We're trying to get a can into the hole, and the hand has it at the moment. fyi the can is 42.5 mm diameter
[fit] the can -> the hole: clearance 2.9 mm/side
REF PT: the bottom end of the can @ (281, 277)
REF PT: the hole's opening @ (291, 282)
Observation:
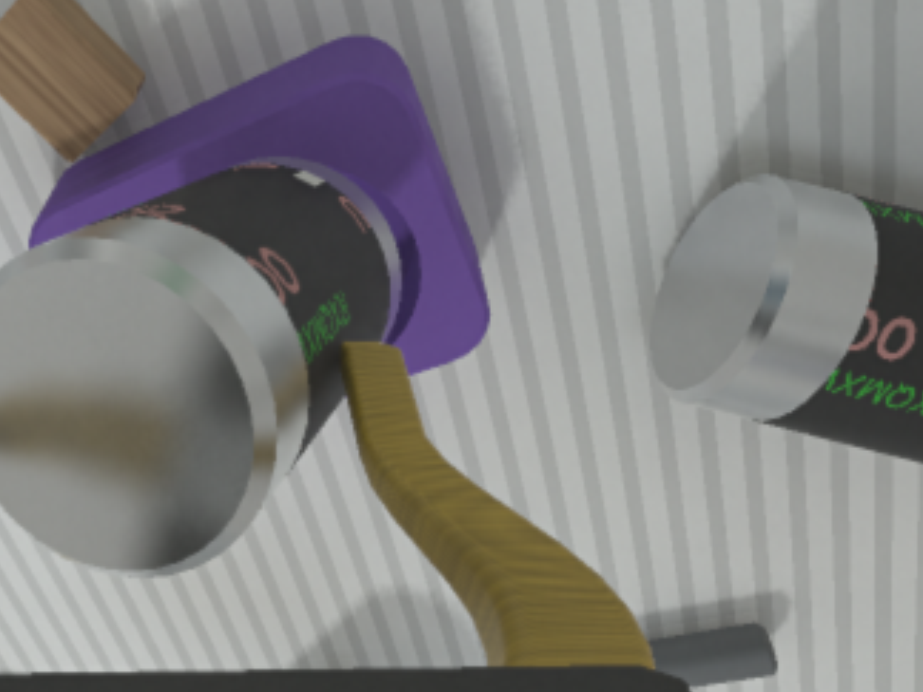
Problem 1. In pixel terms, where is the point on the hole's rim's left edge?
(167, 273)

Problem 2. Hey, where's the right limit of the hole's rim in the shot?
(419, 291)

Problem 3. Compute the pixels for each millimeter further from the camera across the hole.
4.6

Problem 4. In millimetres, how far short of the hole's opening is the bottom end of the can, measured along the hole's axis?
14.5 mm

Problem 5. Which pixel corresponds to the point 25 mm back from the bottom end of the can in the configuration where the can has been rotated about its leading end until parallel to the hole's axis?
(274, 351)

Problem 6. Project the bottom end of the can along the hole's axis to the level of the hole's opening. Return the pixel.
(285, 241)

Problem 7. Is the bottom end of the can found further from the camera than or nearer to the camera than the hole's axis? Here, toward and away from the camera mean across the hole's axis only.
Nearer

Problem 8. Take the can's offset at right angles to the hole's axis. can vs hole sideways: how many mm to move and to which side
1.8 mm, right

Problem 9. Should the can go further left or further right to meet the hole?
right

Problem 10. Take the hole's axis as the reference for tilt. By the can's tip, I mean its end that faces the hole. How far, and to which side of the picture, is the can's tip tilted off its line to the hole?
15° to the right

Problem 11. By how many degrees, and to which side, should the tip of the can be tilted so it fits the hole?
15° to the left

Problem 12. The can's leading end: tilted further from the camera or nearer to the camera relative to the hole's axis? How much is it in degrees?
13 deg further

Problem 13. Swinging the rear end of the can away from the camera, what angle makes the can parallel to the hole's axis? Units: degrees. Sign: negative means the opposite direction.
13
